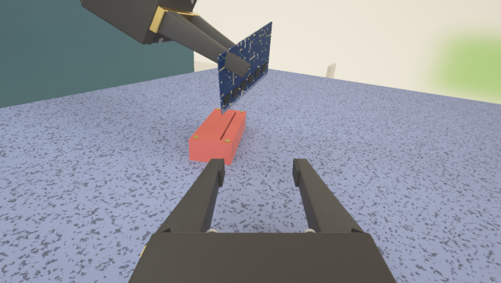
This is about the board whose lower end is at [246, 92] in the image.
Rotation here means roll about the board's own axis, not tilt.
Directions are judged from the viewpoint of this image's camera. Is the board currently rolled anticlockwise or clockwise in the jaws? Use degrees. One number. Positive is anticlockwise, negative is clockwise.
-24

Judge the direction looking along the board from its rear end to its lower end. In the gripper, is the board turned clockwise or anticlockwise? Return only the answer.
Clockwise

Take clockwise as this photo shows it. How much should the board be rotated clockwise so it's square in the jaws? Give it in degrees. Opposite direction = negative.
-24

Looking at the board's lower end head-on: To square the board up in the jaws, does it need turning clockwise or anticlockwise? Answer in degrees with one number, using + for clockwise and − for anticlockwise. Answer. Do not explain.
+24
